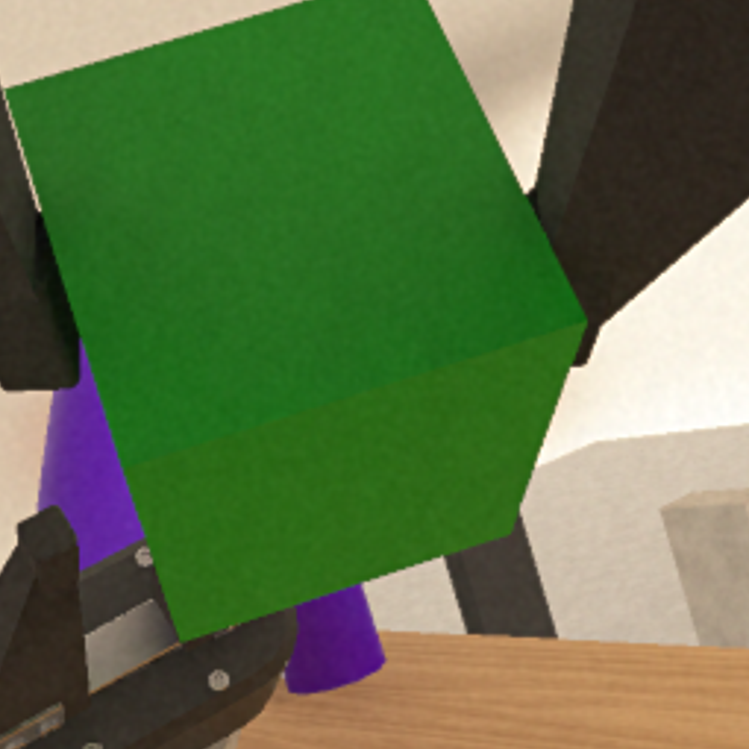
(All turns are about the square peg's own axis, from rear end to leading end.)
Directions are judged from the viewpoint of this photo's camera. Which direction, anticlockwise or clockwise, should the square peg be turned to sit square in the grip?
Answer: Clockwise
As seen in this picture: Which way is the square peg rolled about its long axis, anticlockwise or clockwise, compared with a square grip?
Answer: Anticlockwise
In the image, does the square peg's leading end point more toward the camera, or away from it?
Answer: Away
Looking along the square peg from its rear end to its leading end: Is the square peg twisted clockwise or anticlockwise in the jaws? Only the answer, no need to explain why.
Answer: Anticlockwise
